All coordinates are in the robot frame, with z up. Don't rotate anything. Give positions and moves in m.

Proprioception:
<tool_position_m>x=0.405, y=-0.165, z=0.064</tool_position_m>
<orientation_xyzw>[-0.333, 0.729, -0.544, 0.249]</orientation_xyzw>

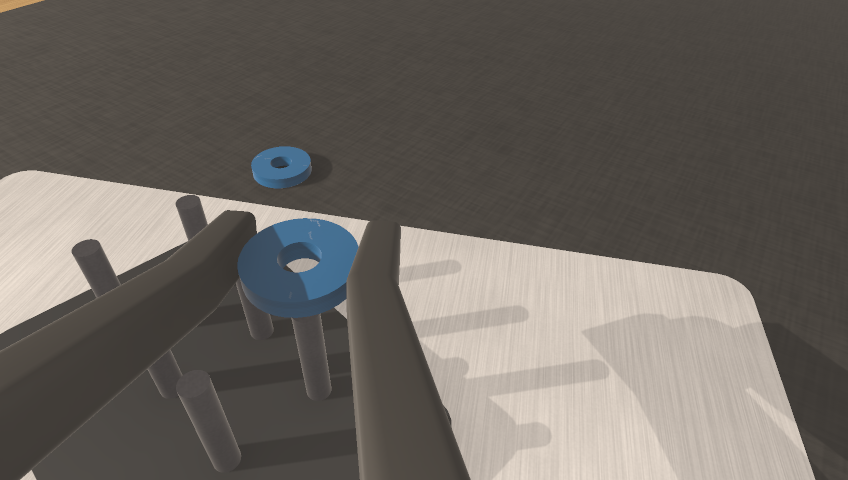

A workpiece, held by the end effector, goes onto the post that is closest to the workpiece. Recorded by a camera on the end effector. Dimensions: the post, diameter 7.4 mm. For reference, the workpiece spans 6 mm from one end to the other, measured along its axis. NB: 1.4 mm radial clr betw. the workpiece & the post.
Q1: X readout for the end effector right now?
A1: 0.405
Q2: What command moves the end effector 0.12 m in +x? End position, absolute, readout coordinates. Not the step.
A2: x=0.525, y=-0.165, z=0.064
